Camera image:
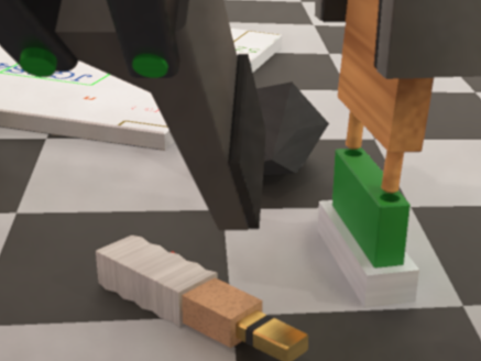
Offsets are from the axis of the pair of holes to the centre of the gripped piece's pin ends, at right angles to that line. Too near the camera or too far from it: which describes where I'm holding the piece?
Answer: Too far from it.
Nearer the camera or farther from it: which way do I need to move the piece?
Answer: Nearer the camera.
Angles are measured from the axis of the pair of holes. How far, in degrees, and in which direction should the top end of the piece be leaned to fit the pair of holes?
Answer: 3° to the left
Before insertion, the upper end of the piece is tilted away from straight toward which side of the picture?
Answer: Right
